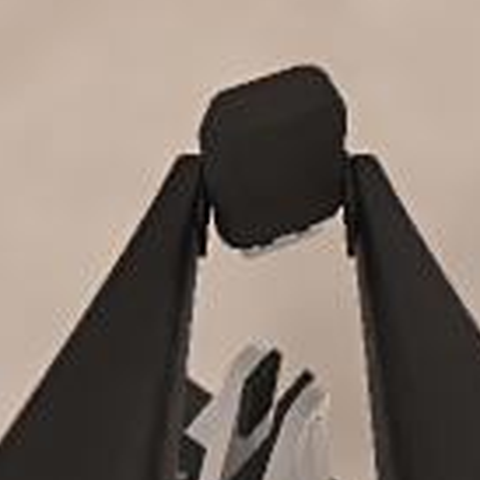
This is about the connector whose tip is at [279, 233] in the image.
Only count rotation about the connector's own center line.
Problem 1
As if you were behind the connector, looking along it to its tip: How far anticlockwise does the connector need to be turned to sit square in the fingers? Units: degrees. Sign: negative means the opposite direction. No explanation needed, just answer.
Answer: -22
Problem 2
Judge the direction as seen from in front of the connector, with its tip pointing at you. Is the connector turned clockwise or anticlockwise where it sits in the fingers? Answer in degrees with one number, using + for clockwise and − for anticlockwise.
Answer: 22
